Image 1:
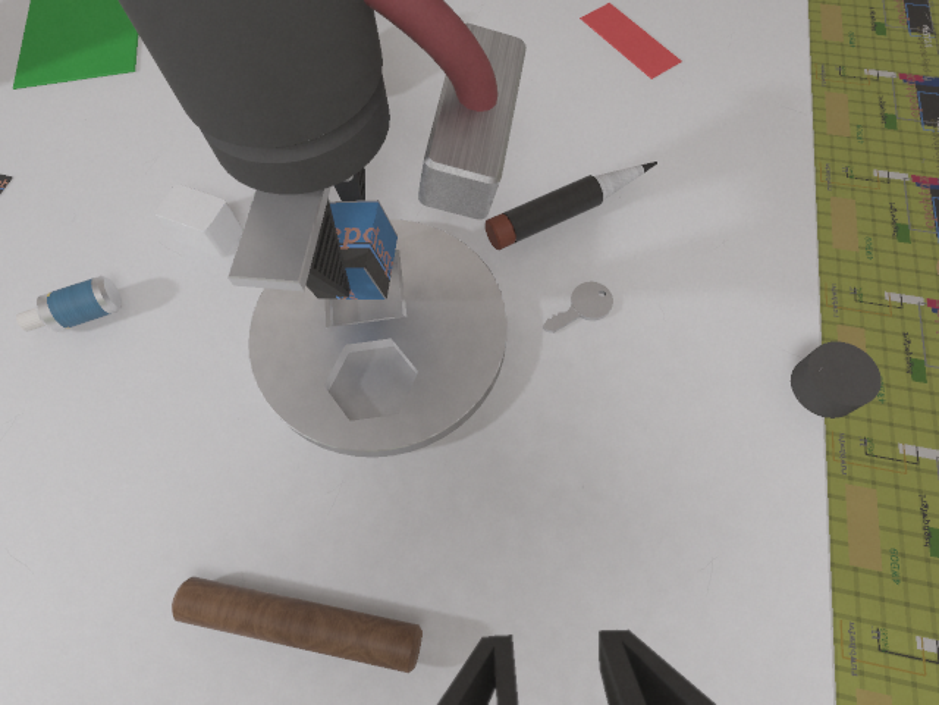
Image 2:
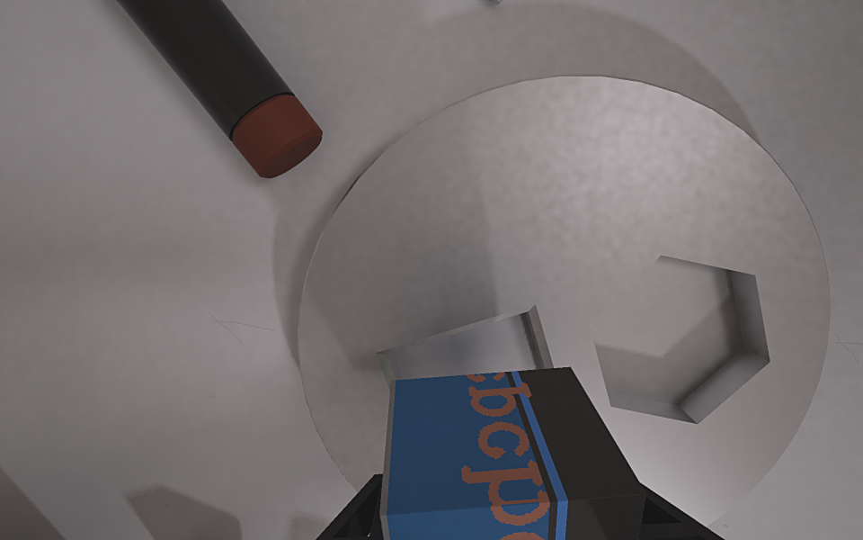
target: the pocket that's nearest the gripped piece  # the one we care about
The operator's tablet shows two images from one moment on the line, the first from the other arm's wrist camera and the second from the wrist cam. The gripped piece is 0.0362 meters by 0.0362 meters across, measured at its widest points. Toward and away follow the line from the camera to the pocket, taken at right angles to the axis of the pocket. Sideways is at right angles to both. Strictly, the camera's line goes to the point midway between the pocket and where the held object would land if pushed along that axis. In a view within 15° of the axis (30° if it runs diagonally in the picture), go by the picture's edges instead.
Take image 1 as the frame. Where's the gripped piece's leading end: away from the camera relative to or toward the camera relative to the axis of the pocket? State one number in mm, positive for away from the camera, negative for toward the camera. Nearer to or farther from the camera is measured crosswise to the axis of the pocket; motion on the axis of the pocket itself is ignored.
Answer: 0
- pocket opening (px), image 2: [478, 401]
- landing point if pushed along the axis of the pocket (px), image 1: [365, 286]
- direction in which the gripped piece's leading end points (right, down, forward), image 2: [-0.04, -0.36, 0.93]
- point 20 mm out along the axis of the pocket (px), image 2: [487, 450]
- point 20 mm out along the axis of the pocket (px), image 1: [356, 267]
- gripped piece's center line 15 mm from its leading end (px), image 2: [495, 504]
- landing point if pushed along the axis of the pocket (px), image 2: [475, 399]
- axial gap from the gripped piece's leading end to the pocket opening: 18 mm
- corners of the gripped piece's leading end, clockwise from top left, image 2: [391, 380], [570, 366], [561, 497], [406, 510]
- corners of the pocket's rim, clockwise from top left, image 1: [326, 262], [396, 253], [402, 313], [329, 324]
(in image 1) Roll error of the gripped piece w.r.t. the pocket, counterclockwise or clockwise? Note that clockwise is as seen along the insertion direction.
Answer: clockwise
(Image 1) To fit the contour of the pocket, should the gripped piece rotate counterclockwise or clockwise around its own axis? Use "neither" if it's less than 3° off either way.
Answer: counterclockwise
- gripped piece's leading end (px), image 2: [482, 443]
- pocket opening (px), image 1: [363, 287]
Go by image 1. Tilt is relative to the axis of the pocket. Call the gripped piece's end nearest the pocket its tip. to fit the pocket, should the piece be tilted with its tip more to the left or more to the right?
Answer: left
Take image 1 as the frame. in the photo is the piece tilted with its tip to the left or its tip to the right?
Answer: right
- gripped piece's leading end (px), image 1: [358, 267]
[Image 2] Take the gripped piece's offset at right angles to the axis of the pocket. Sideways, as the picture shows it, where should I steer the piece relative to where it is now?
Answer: Further right
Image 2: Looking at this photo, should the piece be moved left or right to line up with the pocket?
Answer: It should be moved right.
